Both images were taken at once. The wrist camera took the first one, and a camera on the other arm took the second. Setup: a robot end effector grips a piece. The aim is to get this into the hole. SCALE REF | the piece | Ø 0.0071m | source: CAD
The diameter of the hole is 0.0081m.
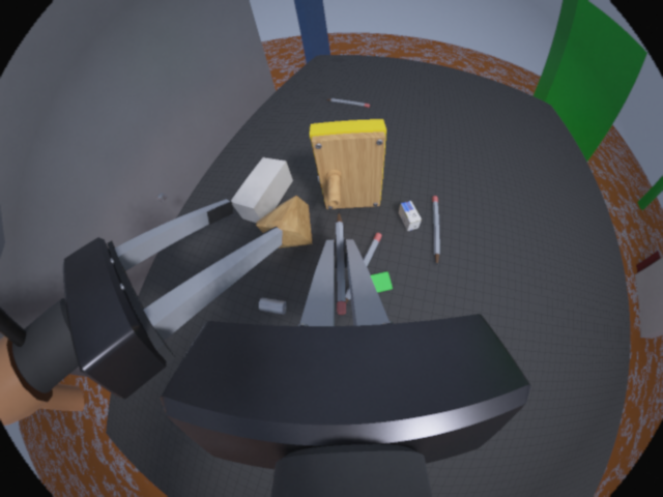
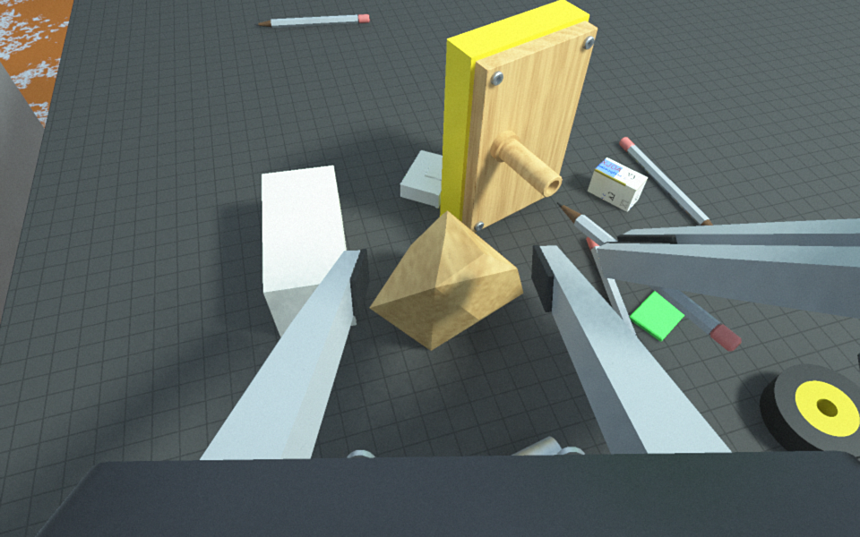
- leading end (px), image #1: [338, 211]
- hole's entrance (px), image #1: [334, 203]
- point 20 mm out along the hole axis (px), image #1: [334, 220]
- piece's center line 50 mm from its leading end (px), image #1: [340, 255]
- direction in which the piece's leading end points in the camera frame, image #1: [-0.01, -0.88, 0.48]
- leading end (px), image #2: [557, 202]
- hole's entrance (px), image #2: [552, 187]
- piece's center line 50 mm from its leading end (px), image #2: [634, 264]
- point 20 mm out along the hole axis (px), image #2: [581, 211]
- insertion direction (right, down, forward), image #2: [-0.56, -0.65, 0.51]
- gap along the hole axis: 2 mm
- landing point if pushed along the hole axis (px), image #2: [554, 200]
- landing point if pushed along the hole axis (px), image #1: [338, 209]
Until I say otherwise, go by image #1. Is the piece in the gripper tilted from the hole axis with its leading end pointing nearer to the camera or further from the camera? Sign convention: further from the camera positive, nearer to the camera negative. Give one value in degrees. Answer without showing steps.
+2.2
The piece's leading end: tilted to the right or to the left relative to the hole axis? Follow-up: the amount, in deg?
left, 0.5°
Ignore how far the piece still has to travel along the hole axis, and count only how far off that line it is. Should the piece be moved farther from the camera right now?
No
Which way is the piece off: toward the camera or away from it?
Away from the camera, 10 mm.
